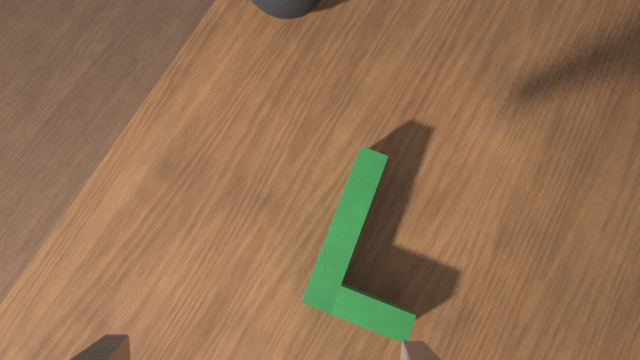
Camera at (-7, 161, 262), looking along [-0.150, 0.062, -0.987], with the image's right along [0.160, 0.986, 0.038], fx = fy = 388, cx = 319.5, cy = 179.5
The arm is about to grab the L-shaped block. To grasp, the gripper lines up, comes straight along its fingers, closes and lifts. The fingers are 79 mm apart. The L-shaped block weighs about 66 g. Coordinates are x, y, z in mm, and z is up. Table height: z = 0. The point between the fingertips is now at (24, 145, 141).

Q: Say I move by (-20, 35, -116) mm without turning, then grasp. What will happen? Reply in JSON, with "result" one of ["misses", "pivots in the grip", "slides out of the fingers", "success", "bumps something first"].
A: {"result": "success"}

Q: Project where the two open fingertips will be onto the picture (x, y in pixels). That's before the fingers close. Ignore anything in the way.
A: (272, 253) and (402, 257)

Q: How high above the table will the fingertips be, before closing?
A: 24 mm
